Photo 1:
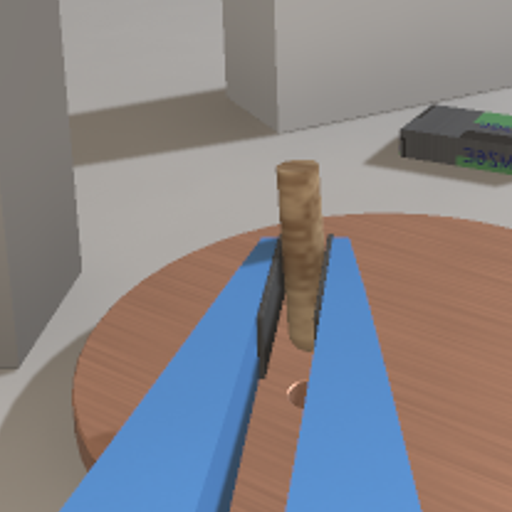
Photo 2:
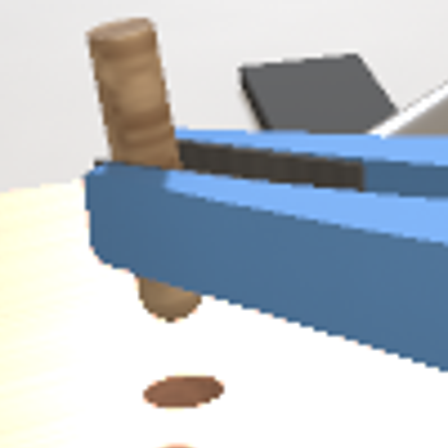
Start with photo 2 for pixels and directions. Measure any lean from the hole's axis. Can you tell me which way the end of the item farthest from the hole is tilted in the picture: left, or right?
Left
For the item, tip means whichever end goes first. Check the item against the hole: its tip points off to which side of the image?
Right
